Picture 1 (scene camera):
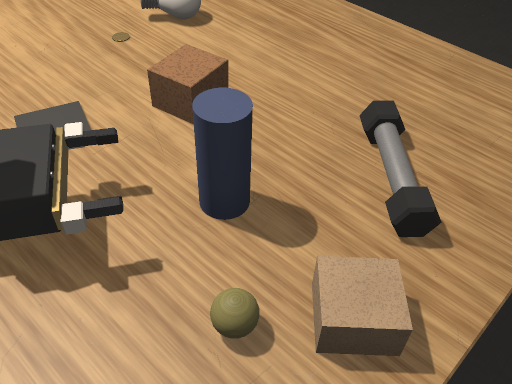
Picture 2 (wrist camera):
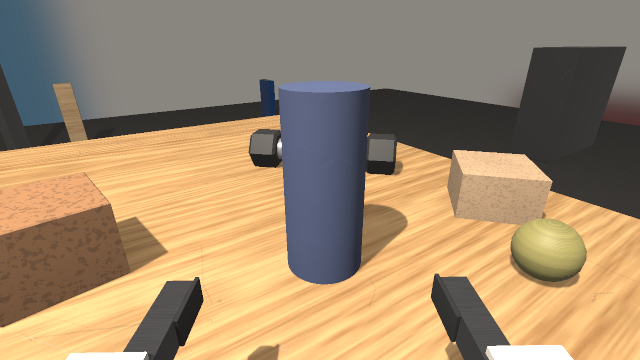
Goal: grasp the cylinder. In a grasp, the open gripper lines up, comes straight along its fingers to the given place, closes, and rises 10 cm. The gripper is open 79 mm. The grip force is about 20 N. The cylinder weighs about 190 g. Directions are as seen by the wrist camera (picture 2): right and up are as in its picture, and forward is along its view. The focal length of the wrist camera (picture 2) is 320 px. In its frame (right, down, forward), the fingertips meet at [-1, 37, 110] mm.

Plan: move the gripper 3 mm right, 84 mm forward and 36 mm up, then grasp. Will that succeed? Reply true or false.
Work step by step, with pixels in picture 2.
Open fingertips: [258, 181] and [389, 180]
Their height above the table: 56 mm
Way in: clear.
The fingers overlap it by 26 mm from their tips.
Width at the pads: 48 mm
Once gripped, the pads press on it head-on.
Weight: about 190 g
Center of mass: [324, 182]
The pads can hold that.
Answer: true
